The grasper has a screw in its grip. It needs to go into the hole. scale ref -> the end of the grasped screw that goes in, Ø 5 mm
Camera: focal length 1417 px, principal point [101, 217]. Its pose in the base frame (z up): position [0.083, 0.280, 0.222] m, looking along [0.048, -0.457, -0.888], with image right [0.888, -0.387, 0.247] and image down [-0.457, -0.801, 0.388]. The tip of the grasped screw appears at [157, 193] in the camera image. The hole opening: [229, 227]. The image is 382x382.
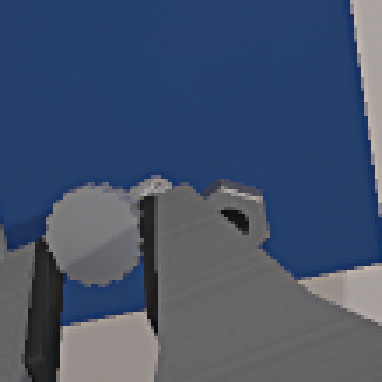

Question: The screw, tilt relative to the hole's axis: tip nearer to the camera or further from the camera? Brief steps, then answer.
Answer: Tip at [157, 193]
30 mm back along its center line: [97, 234]
If it were straight, that would be at [172, 301]
The difference has a component of 70.4 px nearer to the camera
At about 7.38 px/mm, that's 70.4 / 7.38 = 9.5 mm
Its back end leans asin(9.5 / 30) = 18° that way, so its tip points further from the camera
Answer: further

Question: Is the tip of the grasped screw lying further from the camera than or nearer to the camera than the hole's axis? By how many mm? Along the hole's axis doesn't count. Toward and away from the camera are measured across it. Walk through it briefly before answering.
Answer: Tip at [157, 193], hole at [229, 227]
Gap along the axis ≈ 10.1 mm
Pushed straight in, it lands at [153, 164]
Its miss has a component of 76.1 px nearer to the camera
Scale that way ≈ 6.12 px/mm
Offset = 76.1 / 6.12 = 12.4 mm
Answer: nearer, 12.4 mm

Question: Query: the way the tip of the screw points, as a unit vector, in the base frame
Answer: [0.37, -0.40, -0.84]

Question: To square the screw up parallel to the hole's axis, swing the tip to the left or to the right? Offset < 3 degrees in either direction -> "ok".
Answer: left

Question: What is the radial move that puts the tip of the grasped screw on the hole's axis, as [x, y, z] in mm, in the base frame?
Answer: [6.2, -14.0, 2.1]

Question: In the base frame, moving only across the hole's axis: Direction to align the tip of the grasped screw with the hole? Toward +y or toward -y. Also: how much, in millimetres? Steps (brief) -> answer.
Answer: Move to the right ≈ 9.2 mm, along [0.95, -0.20, 0.23]
Move further from the camera ≈ 12.4 mm, along [-0.20, -0.98, 0.00]
y: 9.2 × -0.2 + 12.4 × -0.98 = -14.0 mm
Answer: -y, 14.0 mm

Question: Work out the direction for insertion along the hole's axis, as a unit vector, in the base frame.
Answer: [0.22, -0.04, -0.97]
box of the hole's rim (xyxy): [208, 208, 249, 245]
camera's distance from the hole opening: 21.1 cm
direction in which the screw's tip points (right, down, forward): [0.28, -0.17, 0.95]
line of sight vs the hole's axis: 28 degrees
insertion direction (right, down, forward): [-0.03, -0.44, 0.90]
